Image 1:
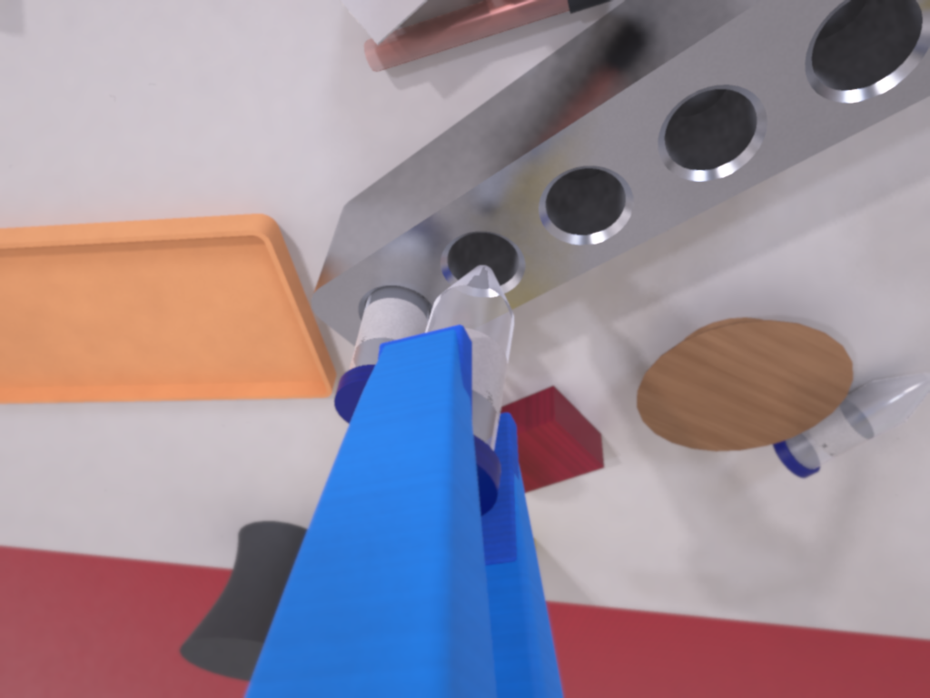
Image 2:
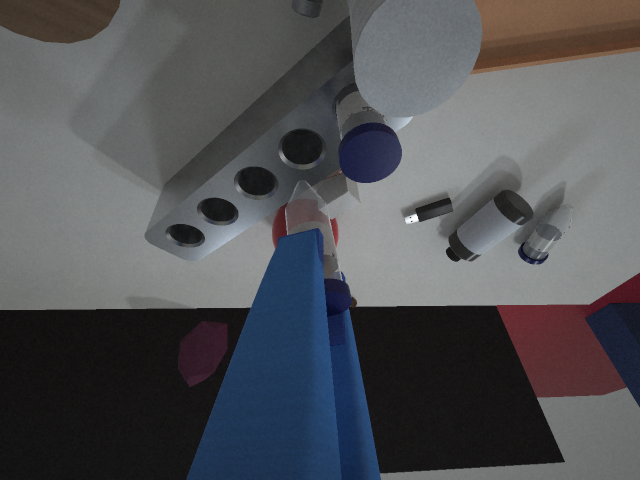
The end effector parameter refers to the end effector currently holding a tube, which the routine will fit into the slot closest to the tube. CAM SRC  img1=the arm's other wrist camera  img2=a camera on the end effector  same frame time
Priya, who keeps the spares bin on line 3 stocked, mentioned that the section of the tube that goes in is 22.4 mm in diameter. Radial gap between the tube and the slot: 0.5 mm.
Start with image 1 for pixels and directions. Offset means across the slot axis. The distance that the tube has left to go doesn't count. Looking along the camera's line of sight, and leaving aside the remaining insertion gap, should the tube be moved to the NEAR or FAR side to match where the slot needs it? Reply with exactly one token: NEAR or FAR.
FAR
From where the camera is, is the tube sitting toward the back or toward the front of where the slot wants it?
front
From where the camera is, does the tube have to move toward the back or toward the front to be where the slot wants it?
back
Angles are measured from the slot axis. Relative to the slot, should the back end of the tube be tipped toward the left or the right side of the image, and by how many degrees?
Toward the right side, 5 degrees
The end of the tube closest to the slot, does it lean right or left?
It leans right.
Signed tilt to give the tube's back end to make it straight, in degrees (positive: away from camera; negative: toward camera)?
+3°
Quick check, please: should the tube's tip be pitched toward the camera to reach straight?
Yes
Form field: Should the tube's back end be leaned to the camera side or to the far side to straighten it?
The back end should be leaned 3° to the far side.
